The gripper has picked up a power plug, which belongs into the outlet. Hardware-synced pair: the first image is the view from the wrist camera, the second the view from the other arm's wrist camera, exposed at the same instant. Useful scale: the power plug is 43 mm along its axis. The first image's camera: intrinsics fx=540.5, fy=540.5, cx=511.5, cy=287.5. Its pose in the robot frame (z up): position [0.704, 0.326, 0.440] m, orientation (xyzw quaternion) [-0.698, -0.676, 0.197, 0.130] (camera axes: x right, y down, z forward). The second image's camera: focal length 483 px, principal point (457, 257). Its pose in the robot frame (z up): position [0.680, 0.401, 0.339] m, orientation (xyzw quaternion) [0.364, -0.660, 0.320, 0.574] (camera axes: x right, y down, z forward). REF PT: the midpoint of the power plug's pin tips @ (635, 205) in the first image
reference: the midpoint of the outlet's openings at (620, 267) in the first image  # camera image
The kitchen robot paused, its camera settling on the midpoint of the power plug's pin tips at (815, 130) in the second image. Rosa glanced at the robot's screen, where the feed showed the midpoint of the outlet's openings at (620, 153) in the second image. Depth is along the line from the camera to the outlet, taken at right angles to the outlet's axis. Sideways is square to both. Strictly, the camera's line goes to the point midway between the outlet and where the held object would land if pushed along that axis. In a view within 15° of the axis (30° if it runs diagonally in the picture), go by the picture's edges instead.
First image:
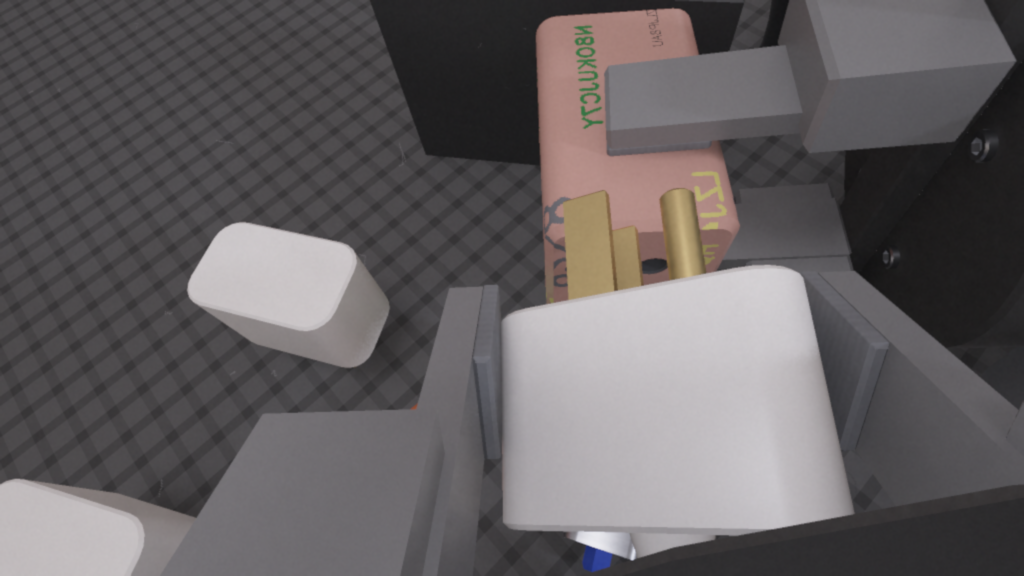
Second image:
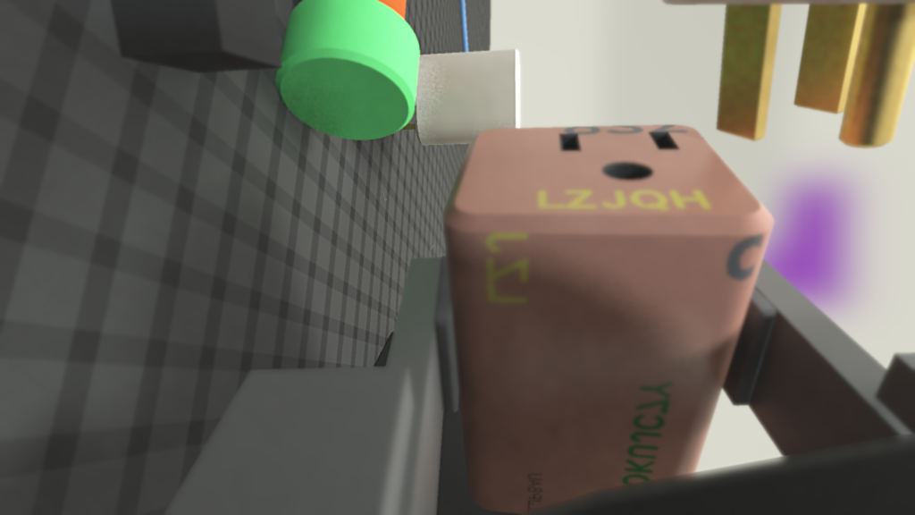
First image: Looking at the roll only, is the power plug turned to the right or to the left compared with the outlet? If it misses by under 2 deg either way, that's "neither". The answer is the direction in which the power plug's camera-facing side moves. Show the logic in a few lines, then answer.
Across its leading end, its midline runs from (583, 219) to (693, 190)
Matched to the outlet, that would run from (578, 208) to (692, 202)
So it's rolled about 26° to the left
Final answer: Left
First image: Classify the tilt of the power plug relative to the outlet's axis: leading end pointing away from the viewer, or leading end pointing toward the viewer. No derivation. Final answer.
Toward
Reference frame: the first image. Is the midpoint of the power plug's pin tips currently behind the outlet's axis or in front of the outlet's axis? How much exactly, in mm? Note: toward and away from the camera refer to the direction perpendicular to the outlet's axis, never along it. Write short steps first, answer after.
The first image: leading end at (635, 205), outlet at (620, 267)
The second image: leading end at (815, 130), outlet at (620, 153)
Let g be the gap along the axis, d the offset away from the first image's camera, and s the offset to the right in the first image
s ≈ 3.6 mm
In the first image it looks -8.7 mm out along the axis: 0.88 g + 0.48 d - 0.01 s = -8.7
In the second image it looks 22.4 mm across the axis (right is positive): -0.94 d + 0.34 s = 22.4
Solving: g = 2.4 mm, d = -22.5 mm
Final answer: 22.5 mm in front
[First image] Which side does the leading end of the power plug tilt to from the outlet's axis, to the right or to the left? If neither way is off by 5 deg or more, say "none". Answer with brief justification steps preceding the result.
Leading end at (635, 205)
30 mm back along its center line: (658, 417)
If it were straight, that would be at (663, 411)
The difference has a component of 5.0 px to the left
At about 8.4 px/mm, that's 5.0 / 8.4 = 0.6 mm
Its back end leans asin(0.6 / 30) = 1° that way, so its leading end points to the right
Final answer: none
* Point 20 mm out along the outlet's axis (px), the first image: (632, 371)
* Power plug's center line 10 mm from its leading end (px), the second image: (831, 44)
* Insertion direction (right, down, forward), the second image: [0.07, 0.85, 0.53]
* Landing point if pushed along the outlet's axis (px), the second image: (809, 150)
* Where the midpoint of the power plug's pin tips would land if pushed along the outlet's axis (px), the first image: (633, 191)
